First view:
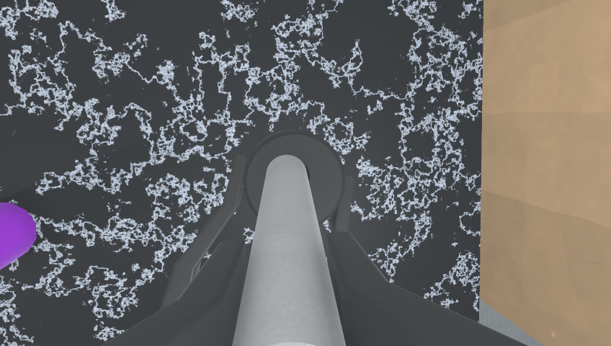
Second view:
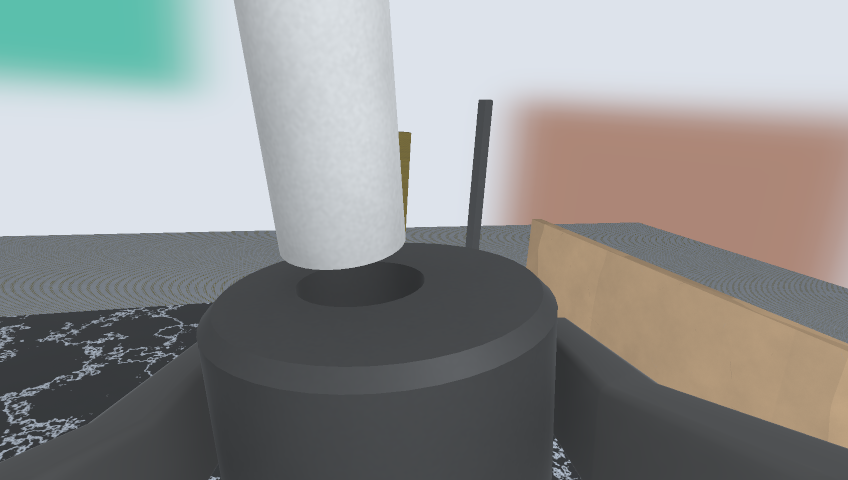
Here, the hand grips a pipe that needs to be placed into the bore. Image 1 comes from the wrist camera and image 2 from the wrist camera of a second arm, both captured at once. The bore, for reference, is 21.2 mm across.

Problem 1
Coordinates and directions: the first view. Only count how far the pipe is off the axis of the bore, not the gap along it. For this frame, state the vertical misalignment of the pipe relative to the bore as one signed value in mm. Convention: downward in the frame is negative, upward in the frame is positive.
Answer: +2 mm
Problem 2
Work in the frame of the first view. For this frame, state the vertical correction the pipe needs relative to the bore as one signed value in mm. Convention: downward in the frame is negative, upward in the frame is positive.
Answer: -2 mm
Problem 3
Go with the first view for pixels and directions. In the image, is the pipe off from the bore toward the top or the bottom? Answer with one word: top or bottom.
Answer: top
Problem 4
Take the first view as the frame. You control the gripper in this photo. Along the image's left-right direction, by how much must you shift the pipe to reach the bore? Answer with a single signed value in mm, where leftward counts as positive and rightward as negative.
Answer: -2 mm
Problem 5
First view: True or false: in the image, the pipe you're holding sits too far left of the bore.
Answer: True
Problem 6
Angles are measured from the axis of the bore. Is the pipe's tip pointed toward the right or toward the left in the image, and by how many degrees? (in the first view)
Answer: Toward the right, 2.8°
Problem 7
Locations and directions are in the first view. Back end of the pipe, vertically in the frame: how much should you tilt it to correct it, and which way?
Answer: 7.5°, up
